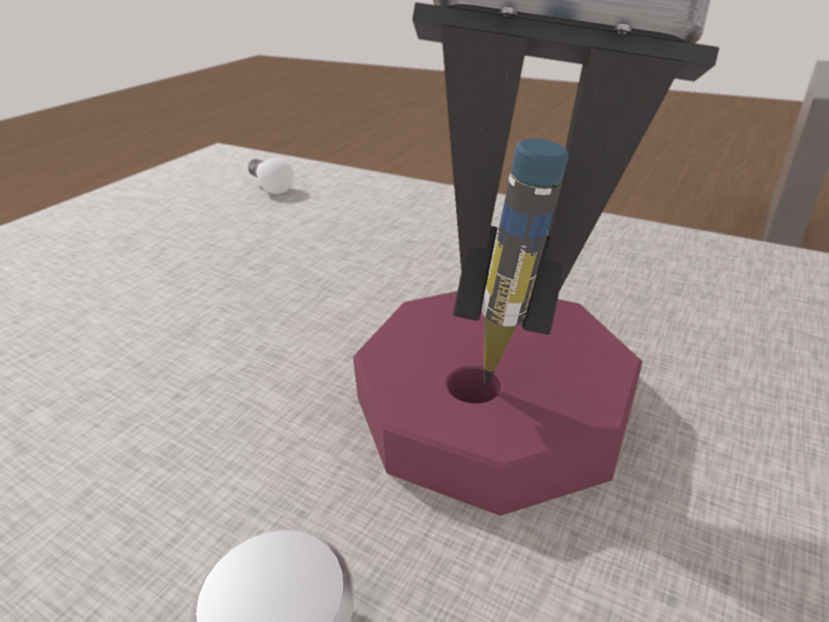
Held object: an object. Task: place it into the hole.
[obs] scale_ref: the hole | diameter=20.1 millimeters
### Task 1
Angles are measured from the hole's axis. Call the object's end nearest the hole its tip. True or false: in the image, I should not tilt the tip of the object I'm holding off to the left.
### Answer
True
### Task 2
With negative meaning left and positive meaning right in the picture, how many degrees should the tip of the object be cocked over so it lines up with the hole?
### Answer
8°
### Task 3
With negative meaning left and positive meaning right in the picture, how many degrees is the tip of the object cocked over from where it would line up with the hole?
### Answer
-8°
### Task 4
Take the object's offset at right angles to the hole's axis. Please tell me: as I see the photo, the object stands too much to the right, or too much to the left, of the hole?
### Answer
Too much to the right
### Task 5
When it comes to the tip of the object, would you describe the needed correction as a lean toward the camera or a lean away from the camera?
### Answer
Toward
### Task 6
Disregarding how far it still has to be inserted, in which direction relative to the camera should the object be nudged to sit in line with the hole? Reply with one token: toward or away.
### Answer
away
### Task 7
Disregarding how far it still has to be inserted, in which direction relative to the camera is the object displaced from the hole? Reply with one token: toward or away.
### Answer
toward
